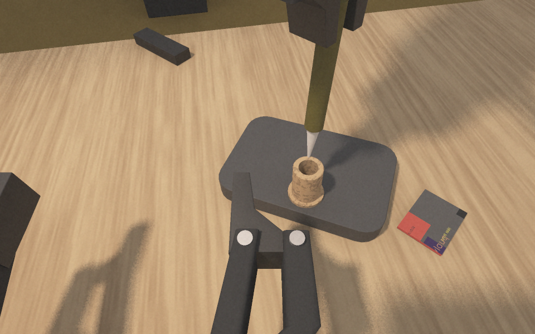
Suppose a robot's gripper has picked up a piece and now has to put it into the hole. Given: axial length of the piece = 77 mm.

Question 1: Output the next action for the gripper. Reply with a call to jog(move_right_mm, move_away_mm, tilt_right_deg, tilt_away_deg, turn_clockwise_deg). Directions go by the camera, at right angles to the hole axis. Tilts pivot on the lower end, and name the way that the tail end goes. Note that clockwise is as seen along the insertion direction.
jog(0.4, -6.8, -2, -3, 0)
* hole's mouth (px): [308, 167]
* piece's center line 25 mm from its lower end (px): [315, 117]
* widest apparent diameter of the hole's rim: 20 px
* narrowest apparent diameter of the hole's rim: 15 px
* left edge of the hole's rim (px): [298, 166]
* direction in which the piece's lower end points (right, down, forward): [-0.02, 0.67, 0.74]
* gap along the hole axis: 0.2 mm
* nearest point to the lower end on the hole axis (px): [308, 167]
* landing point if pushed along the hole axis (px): [308, 156]
